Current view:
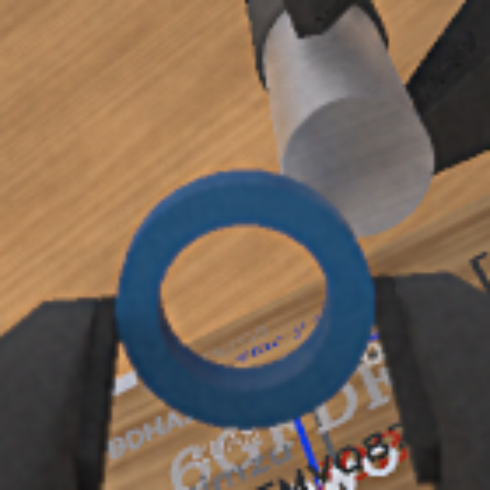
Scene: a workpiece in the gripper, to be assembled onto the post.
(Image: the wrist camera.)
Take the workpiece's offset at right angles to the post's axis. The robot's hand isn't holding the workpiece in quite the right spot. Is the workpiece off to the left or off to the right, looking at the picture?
It's off to the left.
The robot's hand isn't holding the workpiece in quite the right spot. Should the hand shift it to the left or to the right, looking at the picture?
It should shift it to the right.
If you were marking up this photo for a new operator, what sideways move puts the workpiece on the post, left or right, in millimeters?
Right, 14 mm
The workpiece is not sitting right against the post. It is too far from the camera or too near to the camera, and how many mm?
Too far from the camera, by 6 mm.
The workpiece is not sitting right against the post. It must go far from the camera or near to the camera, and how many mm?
Near to the camera, by 6 mm.
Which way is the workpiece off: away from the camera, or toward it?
away
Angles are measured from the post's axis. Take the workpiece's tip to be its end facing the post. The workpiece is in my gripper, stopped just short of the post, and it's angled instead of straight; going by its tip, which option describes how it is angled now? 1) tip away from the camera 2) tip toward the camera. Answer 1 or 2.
1
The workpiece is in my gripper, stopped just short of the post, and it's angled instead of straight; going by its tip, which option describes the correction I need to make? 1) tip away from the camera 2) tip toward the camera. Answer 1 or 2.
2
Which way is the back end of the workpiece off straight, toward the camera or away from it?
Toward the camera, by 10°.
